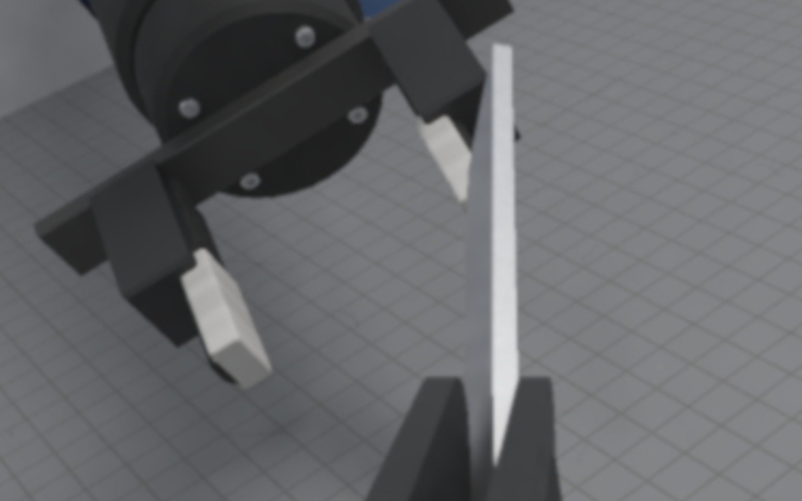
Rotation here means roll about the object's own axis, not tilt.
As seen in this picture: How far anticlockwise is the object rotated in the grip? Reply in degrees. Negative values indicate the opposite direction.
-14

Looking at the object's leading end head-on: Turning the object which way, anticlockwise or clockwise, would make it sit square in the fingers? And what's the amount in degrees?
clockwise, 14 deg

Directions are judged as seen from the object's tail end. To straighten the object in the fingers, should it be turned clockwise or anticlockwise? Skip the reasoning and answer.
anticlockwise

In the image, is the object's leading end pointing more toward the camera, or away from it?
away
